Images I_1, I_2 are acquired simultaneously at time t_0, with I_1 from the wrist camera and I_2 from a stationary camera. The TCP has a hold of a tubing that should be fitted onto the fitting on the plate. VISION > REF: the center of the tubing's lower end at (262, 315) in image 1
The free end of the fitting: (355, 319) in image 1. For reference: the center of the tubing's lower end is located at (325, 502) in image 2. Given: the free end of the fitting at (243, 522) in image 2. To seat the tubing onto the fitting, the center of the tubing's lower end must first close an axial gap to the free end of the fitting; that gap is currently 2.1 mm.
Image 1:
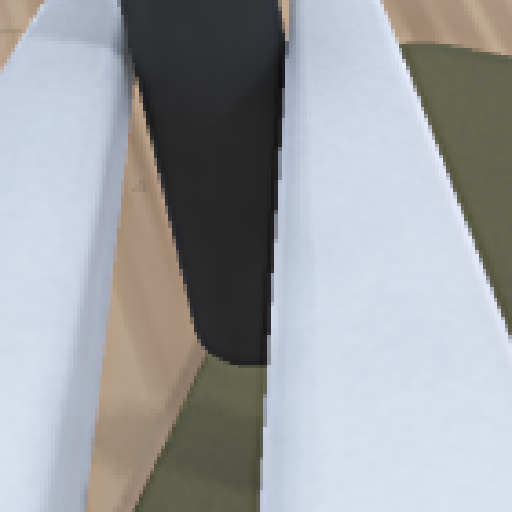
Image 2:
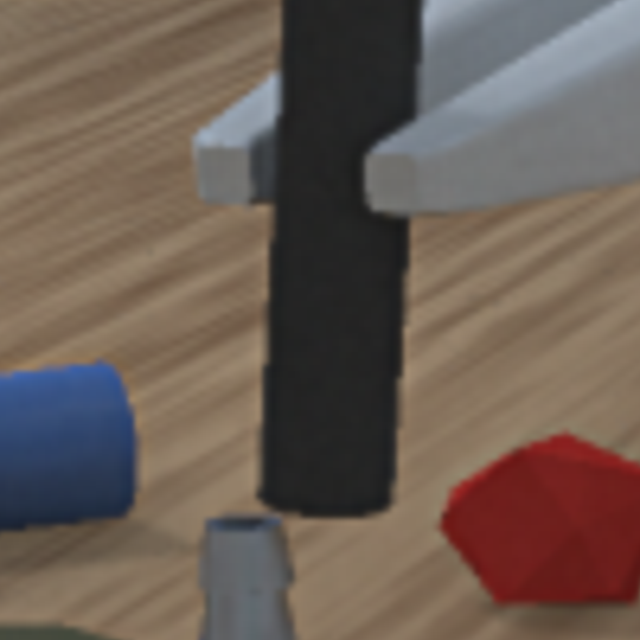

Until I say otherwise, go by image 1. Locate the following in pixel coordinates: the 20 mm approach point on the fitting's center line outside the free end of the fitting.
(351, 142)

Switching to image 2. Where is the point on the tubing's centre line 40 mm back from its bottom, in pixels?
(352, 22)

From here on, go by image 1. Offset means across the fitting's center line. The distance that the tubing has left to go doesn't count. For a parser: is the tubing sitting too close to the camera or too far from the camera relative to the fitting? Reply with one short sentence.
It is too close to the camera.

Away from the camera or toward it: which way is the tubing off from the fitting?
toward

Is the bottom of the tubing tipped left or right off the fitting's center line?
right

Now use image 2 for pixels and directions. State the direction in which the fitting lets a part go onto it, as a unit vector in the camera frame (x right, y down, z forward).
[0.08, 0.95, 0.29]

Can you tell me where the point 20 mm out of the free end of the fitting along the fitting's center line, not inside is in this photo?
(235, 287)

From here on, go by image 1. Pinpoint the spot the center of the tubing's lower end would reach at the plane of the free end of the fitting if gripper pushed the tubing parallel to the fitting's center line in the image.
(263, 332)

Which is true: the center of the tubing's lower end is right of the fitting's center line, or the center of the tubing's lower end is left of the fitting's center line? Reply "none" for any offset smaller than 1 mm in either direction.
left

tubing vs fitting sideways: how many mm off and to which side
8 mm, left

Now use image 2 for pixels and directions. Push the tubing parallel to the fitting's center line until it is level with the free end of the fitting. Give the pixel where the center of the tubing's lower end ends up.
(325, 527)

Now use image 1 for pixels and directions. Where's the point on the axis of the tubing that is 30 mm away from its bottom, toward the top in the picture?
(207, 41)

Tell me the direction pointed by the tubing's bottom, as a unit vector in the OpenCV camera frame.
[0.10, 0.74, 0.67]
